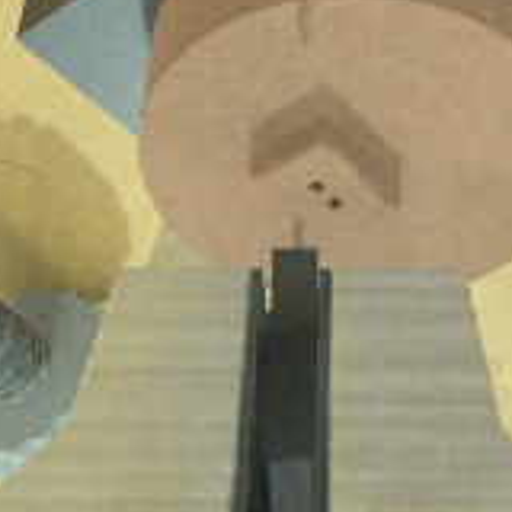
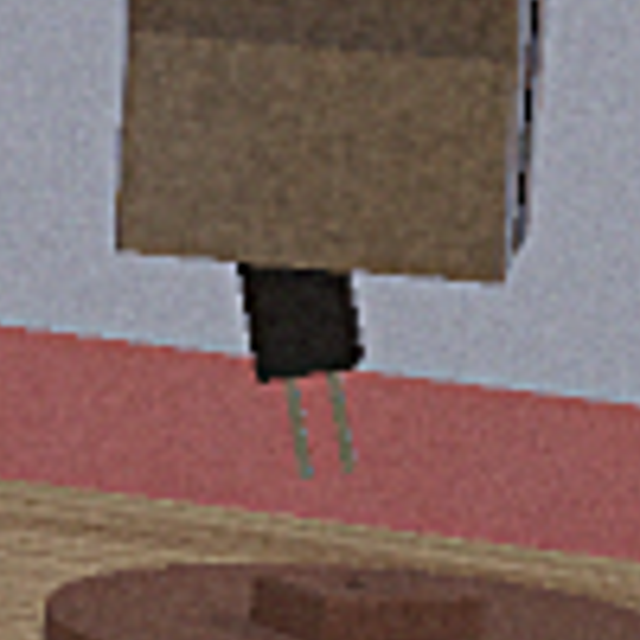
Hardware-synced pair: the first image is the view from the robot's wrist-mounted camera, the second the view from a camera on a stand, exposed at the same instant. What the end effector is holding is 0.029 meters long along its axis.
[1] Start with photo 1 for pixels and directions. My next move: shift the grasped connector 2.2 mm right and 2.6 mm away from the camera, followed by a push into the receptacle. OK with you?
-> Not yet. Swing the grasped connector's rear end 14° away from the camera, pivoting on its tip. Turn it 36° counterclockwise, as seen from its rear end. Then make that move, and slide it straight in.
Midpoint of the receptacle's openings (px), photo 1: [325, 195]
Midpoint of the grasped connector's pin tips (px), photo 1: [299, 232]
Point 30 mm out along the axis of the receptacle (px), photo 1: [316, 498]
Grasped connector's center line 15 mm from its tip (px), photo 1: [295, 351]
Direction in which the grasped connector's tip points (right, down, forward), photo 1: [-0.03, -0.70, 0.72]
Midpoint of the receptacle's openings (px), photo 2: [369, 581]
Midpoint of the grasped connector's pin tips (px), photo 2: [328, 474]
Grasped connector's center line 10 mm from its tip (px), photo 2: [300, 304]
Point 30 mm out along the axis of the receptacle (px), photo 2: [407, 70]
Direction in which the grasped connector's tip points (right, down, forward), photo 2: [0.16, 0.98, 0.15]
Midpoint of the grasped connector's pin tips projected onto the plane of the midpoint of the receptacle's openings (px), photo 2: [320, 583]
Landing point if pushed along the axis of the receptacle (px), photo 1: [301, 174]

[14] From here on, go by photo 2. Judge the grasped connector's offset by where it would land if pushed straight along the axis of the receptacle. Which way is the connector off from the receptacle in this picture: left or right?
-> left

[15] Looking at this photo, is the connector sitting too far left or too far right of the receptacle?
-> It's sitting too far left.
